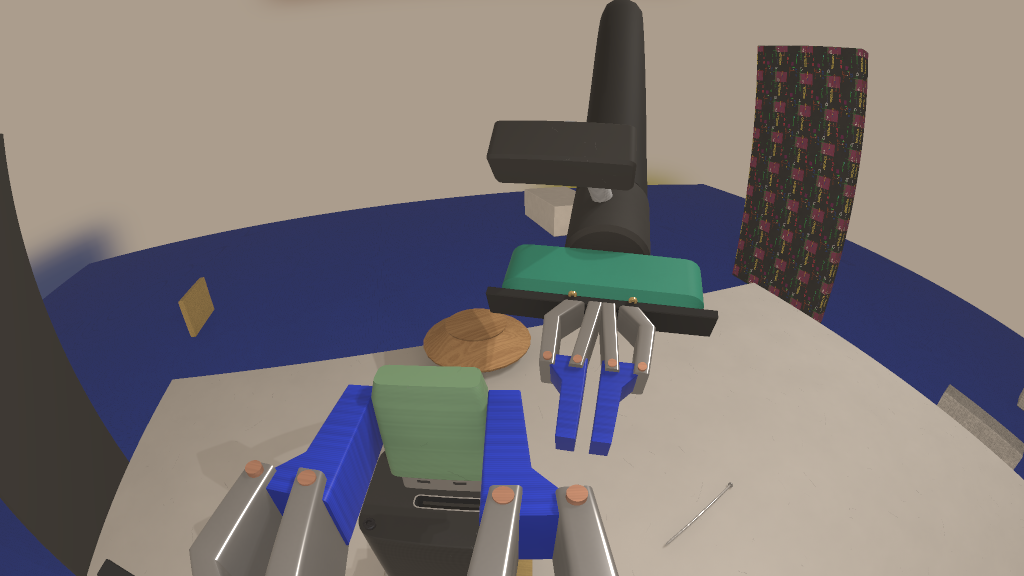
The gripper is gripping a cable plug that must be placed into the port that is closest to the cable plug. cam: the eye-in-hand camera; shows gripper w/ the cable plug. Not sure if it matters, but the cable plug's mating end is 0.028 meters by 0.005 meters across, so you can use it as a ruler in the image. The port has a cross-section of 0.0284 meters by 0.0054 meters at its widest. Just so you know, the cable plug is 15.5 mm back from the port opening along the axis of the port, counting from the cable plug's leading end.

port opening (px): (451, 503)
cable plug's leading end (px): (443, 485)
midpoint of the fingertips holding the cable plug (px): (434, 414)
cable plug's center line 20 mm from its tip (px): (437, 445)
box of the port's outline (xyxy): [415, 495, 489, 510]
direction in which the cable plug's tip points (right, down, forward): [0.00, 0.92, 0.40]
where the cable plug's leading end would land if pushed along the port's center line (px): (449, 508)
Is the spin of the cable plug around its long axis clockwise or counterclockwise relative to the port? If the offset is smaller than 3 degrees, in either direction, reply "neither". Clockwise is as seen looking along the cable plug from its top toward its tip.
neither
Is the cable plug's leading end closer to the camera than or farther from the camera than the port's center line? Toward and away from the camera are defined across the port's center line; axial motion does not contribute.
closer
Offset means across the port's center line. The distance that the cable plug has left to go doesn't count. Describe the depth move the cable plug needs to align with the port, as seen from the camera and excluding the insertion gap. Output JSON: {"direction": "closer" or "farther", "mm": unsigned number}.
{"direction": "farther", "mm": 2.1}
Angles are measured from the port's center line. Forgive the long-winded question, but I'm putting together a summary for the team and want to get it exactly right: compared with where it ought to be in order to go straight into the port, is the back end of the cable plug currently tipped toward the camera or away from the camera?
Away
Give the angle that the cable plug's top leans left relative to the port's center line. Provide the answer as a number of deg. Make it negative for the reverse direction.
-1
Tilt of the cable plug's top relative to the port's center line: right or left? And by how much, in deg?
1 degree right
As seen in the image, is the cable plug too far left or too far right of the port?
Too far left
